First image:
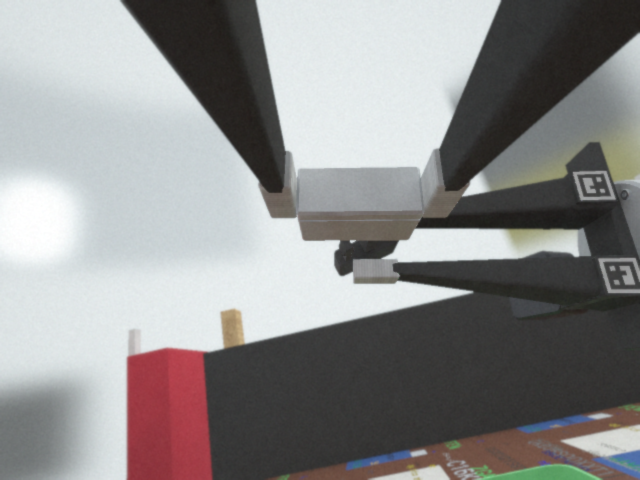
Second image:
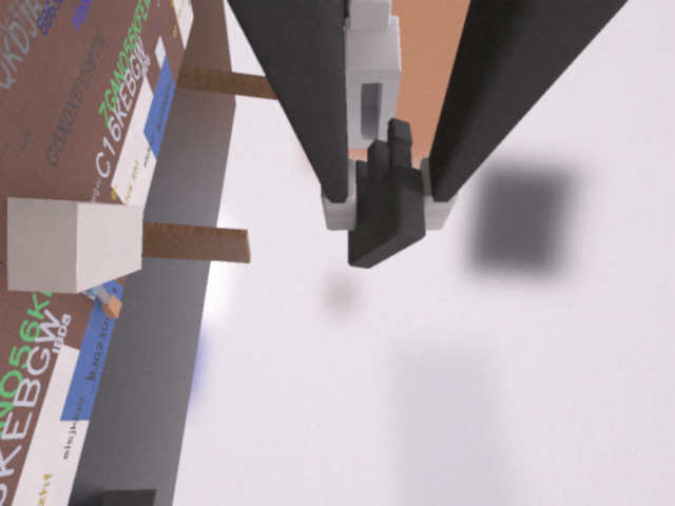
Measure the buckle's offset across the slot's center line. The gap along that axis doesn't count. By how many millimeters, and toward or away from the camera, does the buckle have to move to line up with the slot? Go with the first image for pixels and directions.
4.2 mm toward the camera.
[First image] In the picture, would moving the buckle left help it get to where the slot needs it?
Yes
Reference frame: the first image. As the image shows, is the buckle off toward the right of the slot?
Yes
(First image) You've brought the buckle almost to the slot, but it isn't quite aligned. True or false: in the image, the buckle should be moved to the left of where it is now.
True
